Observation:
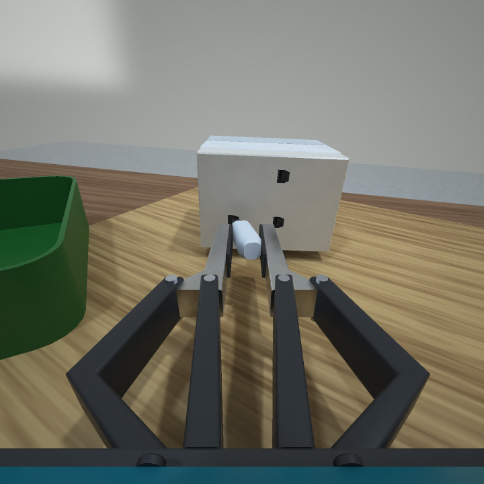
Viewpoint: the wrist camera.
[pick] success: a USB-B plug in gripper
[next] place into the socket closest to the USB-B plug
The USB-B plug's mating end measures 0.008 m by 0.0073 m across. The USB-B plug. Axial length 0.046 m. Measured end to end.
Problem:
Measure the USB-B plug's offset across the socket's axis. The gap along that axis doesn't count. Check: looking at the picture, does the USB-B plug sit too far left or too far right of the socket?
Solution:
Too far right
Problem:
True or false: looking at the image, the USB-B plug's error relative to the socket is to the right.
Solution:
True
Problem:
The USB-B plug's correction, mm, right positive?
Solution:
-3.0 mm
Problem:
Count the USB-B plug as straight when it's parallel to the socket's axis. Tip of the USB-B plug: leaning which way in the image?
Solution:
Left
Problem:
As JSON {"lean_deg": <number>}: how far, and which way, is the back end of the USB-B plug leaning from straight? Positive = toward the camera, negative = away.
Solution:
{"lean_deg": 8.1}
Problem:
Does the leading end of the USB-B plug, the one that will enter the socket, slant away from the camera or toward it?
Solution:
away
